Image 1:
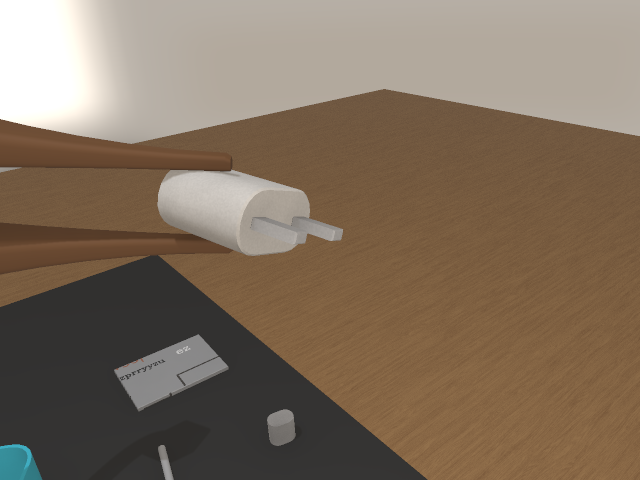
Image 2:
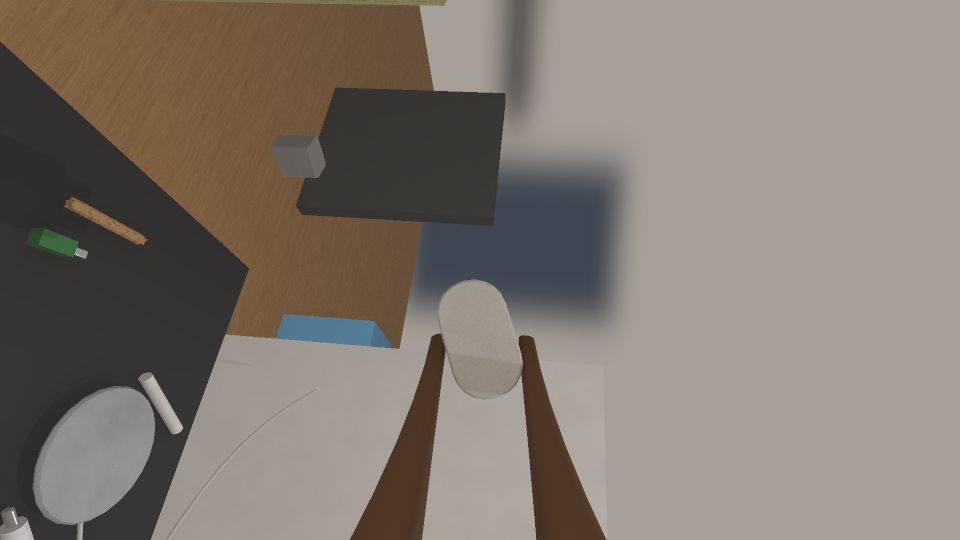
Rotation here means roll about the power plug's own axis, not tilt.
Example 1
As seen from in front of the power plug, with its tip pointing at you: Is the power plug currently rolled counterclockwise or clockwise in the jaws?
Clockwise
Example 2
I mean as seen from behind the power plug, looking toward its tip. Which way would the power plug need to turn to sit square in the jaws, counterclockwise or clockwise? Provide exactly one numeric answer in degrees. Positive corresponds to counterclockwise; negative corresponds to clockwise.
-18
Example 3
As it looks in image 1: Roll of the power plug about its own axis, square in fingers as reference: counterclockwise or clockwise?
Clockwise
